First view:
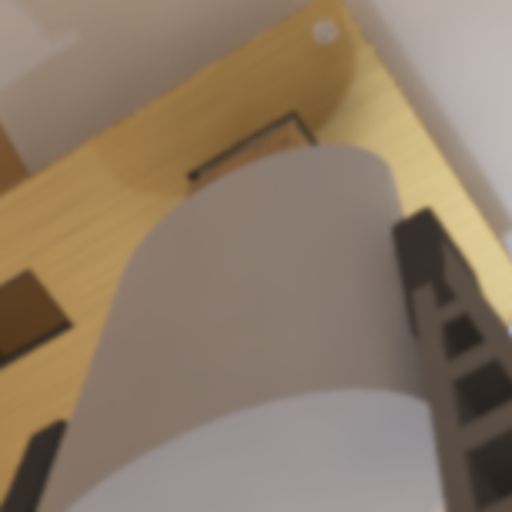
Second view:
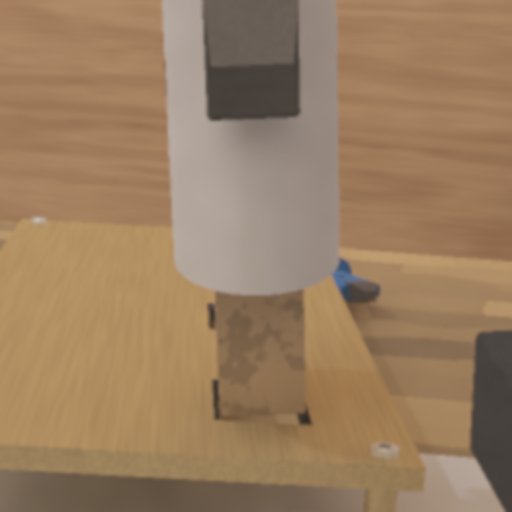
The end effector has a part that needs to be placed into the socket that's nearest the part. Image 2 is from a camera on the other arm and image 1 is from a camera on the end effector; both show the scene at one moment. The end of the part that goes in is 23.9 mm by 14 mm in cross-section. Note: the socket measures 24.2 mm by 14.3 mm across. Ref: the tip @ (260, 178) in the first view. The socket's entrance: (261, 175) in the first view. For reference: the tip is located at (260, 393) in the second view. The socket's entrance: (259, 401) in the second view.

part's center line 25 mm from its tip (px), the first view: (254, 248)
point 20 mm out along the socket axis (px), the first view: (246, 222)
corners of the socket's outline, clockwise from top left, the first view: (191, 176), (292, 115), (332, 174), (231, 232)
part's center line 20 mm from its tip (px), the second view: (256, 280)
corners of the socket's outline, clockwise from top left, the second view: (217, 380), (296, 384), (306, 423), (219, 418)
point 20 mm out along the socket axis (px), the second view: (268, 286)
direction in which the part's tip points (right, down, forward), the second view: [0.04, 0.95, 0.31]
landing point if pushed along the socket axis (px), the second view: (259, 401)
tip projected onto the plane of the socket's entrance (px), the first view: (261, 175)
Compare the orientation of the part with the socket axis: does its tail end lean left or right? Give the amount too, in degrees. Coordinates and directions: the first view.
6 degrees right
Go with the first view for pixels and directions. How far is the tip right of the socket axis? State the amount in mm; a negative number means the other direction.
0.0
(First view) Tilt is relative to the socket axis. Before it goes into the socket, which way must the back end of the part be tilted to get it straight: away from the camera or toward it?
The back end must be tilted 2° toward the camera.
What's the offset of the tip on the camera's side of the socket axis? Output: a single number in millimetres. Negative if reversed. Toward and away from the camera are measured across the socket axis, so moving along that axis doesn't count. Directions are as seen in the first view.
0.0
